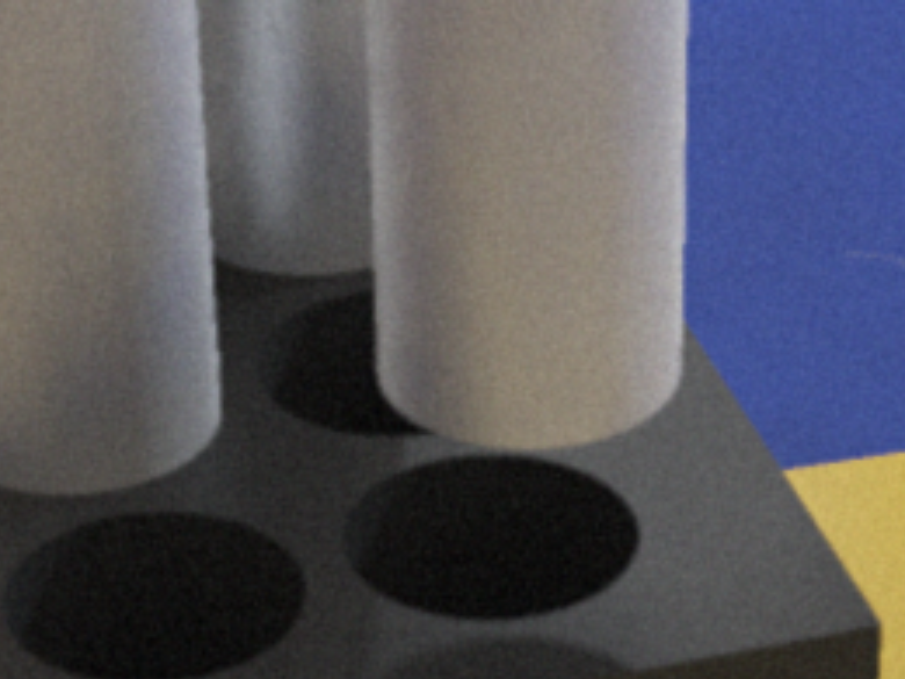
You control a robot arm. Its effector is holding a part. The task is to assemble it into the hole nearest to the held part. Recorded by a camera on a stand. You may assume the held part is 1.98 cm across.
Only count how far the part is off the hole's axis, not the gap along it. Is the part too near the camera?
No
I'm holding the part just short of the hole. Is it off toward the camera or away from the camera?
It's off away from the camera.
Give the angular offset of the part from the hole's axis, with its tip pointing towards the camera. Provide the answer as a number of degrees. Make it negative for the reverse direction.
0
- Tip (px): (529, 367)
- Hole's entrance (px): (490, 535)
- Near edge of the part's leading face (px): (530, 448)
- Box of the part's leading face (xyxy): [379, 289, 680, 448]
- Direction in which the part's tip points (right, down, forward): [0.01, 0.79, 0.61]
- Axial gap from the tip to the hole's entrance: 12.3 mm
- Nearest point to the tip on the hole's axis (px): (488, 378)
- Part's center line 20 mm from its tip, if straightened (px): (527, 93)
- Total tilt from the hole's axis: 0°
